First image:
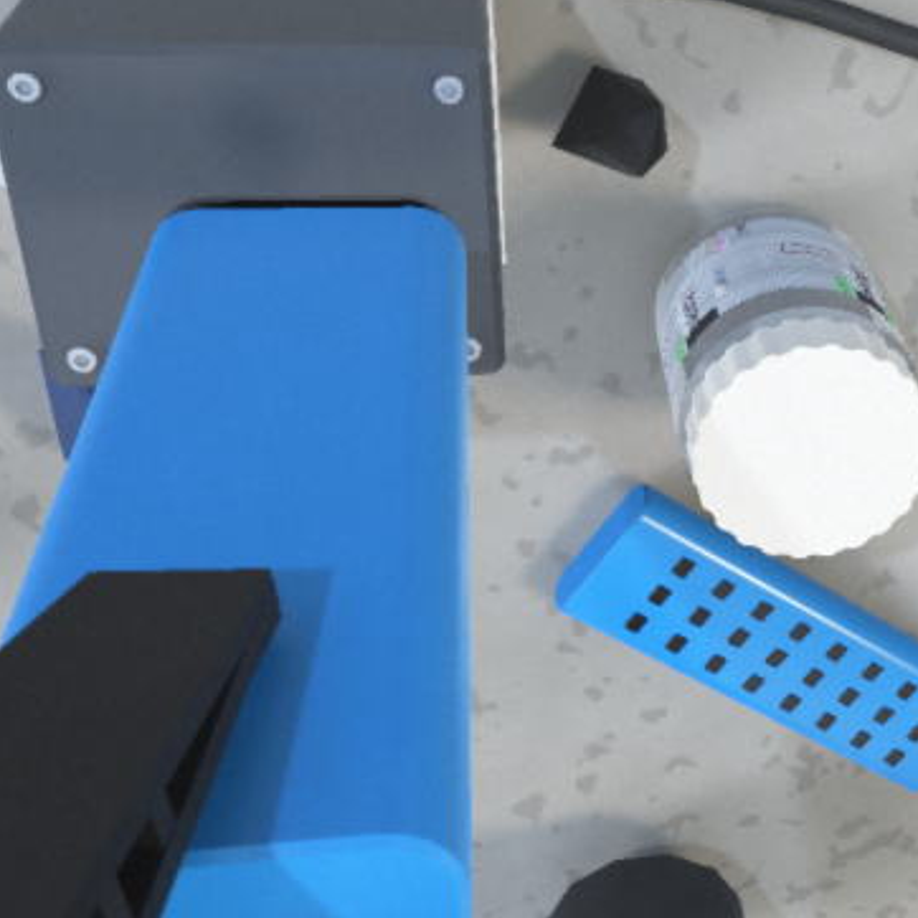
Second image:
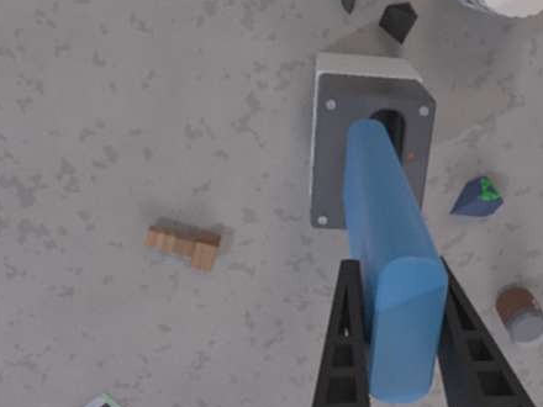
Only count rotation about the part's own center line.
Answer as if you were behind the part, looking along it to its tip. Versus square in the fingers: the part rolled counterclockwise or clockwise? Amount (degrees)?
5° clockwise
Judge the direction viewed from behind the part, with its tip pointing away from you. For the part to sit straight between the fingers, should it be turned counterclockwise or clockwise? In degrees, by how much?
5° counterclockwise
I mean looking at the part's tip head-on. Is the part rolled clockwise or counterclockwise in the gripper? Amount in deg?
5° counterclockwise
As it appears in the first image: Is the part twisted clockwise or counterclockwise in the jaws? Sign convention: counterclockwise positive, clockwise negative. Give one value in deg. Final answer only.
-5
